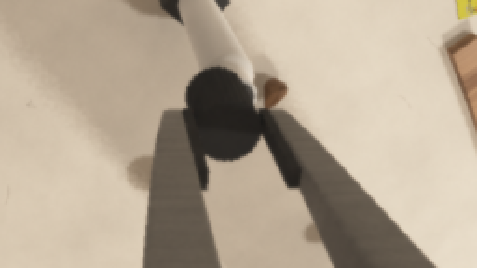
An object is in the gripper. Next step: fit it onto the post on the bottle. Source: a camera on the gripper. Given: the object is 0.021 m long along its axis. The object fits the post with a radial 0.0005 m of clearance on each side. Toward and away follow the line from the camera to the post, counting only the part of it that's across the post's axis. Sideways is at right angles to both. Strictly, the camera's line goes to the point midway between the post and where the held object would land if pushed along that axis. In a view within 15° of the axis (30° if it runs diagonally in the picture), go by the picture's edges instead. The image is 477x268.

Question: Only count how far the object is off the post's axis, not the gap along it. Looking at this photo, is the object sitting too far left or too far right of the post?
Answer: It's sitting too far left.
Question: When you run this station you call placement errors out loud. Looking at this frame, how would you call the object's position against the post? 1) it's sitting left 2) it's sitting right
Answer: 1
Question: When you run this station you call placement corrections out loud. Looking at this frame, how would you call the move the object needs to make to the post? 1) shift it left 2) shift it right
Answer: 2
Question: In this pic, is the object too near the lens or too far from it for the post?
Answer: Too near
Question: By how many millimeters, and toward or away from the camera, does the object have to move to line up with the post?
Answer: 3.2 mm away from the camera.
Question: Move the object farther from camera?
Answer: Yes
